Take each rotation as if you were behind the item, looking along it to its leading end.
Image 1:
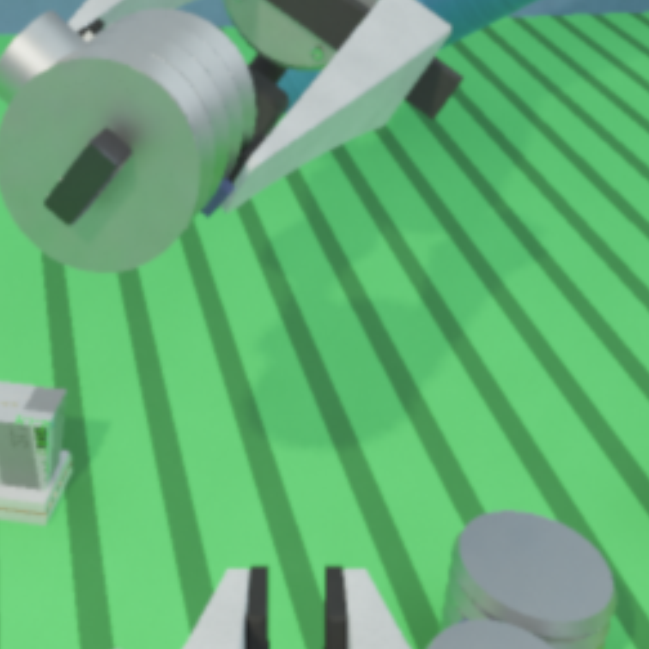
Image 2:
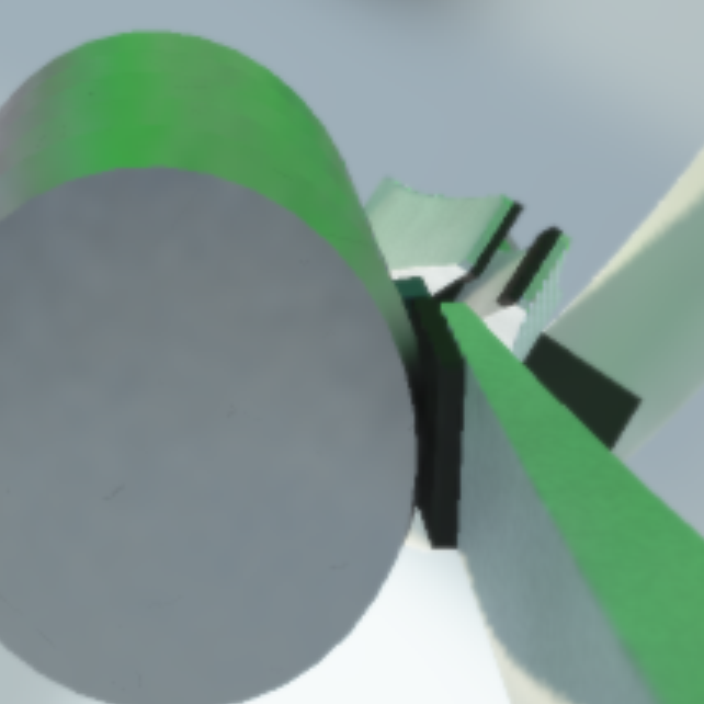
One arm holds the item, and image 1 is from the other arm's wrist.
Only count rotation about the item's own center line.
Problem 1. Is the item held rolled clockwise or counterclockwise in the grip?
Counterclockwise
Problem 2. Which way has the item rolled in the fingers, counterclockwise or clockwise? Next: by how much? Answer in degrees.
8° counterclockwise
